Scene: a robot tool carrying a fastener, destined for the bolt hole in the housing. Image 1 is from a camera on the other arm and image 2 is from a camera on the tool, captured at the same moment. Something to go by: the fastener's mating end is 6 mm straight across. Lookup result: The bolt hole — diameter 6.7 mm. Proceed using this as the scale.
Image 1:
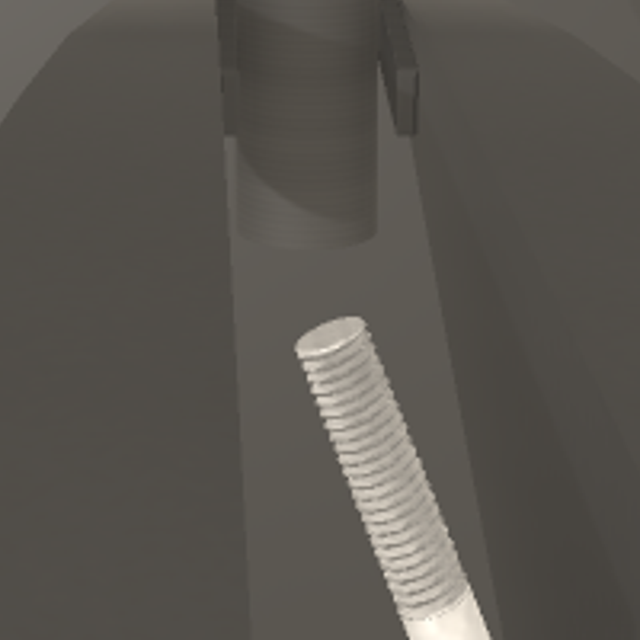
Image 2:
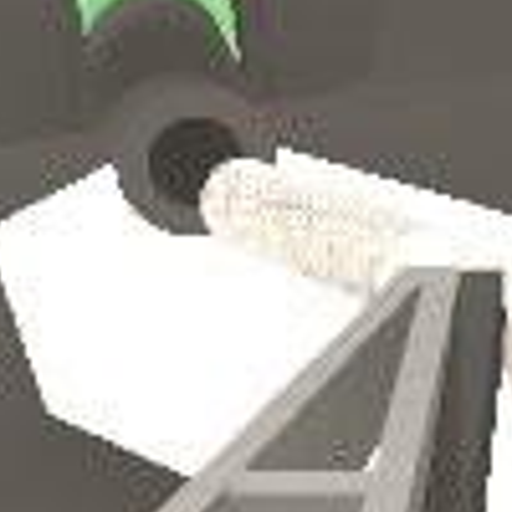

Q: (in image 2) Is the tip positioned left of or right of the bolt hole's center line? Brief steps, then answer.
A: Tip at x=239, y=199, bolt hole at x=196, y=162
Gap along the axis ≈ 8.4 mm
Pushed straight in, it lands at x=222, y=159
Its miss has a component of 25.5 px right
Scale that way ≈ 14.55 px/mm
Offset = 25.5 / 14.55 = 1.8 mm
Answer: right
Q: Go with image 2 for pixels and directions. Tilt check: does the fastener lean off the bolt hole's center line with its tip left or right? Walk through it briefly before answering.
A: Tip at x=239, y=199
10 mm back along its center line: x=317, y=232
If it were straight, that would be at x=261, y=254
The difference has a component of 60.1 px right
At about 16.1 px/mm, that's 60.1 / 16.1 = 3.7 mm
Its back end leans asin(3.7 / 10) = 22° that way, so its tip points left
Answer: left
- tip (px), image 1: x=329, y=333
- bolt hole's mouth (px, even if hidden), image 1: x=306, y=227
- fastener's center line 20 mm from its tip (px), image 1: x=424, y=574
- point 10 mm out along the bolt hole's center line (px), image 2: x=215, y=212
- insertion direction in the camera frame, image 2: [-0.29, -0.40, 0.87]
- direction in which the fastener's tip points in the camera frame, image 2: [-0.62, -0.26, 0.75]
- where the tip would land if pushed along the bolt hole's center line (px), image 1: x=329, y=226
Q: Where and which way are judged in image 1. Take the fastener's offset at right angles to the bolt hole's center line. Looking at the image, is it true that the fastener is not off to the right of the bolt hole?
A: No
